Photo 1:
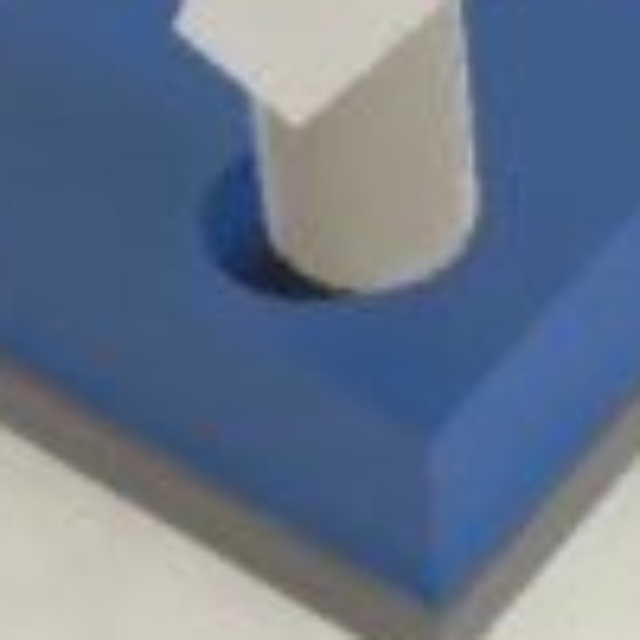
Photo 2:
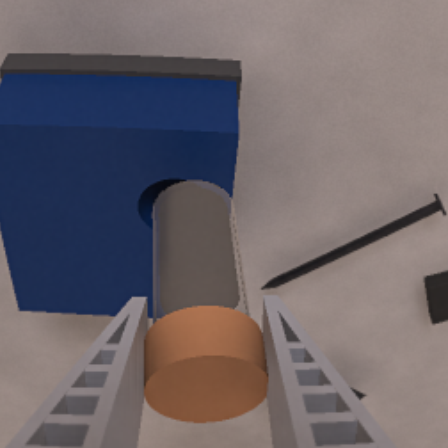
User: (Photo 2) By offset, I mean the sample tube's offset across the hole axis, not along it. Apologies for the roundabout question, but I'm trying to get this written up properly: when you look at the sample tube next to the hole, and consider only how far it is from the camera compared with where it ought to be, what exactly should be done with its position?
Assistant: Move it farther from the camera
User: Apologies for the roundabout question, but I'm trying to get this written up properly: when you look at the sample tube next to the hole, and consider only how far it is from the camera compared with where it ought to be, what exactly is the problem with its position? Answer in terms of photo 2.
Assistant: It's too close to the camera
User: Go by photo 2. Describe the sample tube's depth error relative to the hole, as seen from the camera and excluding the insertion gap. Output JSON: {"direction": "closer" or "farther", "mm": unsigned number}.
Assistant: {"direction": "closer", "mm": 12}
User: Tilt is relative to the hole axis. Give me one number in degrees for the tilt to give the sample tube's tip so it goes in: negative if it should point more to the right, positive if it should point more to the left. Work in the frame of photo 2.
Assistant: -4°
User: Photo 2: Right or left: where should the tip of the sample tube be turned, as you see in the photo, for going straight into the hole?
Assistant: right
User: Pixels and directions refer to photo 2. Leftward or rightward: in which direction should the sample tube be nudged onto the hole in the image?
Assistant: Leftward
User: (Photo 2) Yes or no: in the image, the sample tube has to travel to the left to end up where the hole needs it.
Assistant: Yes
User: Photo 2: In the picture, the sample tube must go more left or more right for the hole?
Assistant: More left
